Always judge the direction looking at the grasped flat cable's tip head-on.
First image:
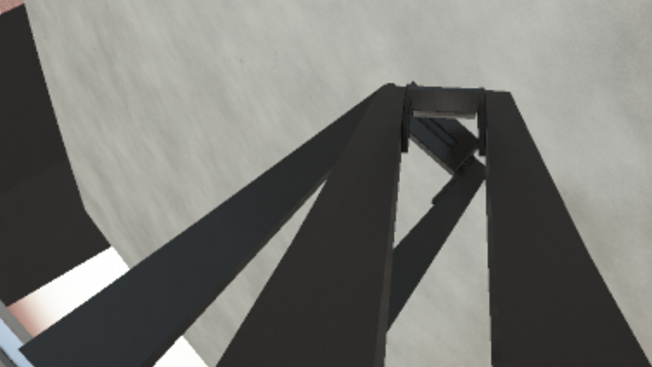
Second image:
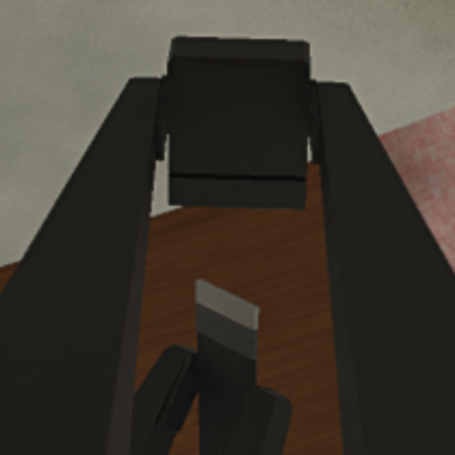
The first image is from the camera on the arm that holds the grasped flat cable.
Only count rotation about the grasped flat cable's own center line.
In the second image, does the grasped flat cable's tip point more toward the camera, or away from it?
Toward
